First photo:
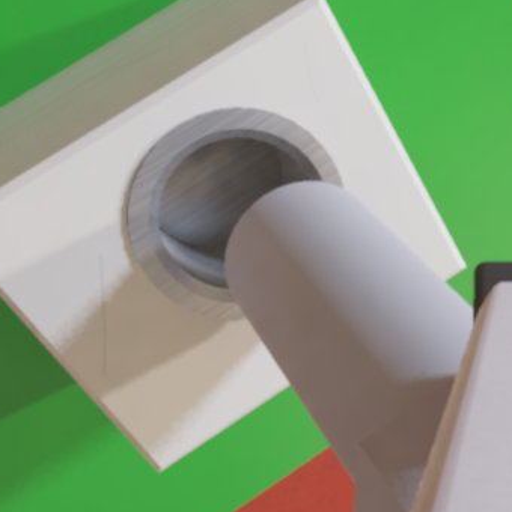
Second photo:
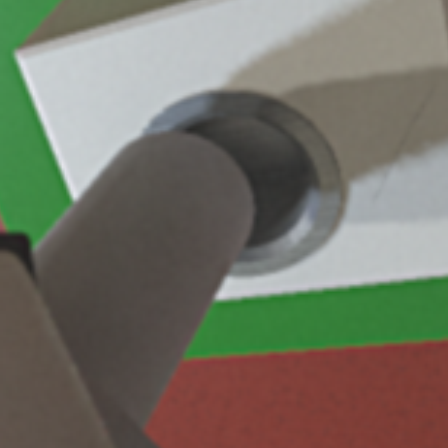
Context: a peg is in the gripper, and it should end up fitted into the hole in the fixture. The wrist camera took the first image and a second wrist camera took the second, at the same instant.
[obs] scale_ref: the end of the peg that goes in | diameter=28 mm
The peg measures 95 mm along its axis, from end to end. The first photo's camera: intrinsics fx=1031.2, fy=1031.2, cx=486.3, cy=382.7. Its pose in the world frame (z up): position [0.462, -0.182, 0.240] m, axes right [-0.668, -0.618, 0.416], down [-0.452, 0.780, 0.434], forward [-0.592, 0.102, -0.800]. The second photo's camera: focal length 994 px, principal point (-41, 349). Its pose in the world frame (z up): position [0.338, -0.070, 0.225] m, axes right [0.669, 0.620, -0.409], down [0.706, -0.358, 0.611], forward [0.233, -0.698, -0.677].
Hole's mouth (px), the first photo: (242, 219)
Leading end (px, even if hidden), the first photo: (302, 255)
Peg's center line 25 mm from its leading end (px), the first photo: (354, 318)
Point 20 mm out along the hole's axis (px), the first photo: (269, 256)
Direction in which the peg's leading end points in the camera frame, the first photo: [-0.46, -0.49, 0.74]
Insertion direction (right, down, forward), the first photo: [-0.42, -0.43, 0.80]
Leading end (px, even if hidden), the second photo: (176, 202)
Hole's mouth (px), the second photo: (229, 190)
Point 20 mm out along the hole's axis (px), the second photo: (203, 248)
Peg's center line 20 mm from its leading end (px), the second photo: (140, 255)
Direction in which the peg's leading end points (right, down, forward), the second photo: [0.46, -0.54, 0.71]
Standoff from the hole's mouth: 13 mm
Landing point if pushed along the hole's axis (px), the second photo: (195, 166)
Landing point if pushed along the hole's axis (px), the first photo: (282, 231)
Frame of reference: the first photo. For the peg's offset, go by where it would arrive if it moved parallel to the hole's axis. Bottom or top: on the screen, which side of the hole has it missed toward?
bottom
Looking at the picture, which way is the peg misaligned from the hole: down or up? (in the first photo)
Down
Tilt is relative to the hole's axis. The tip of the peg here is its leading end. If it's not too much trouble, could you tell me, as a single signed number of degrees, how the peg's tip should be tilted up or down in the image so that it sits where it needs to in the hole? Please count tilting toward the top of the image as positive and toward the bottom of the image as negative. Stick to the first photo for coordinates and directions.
-4°
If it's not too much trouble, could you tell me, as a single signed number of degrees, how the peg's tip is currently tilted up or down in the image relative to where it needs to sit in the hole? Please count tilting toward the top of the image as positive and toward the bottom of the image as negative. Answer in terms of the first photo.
+4°
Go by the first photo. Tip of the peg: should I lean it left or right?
Right.
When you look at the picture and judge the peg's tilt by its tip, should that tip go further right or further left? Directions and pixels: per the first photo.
The tip should go further right.
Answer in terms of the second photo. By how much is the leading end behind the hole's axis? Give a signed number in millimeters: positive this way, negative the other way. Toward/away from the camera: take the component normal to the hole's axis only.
-2
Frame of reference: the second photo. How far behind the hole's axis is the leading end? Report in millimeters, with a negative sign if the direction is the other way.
-2
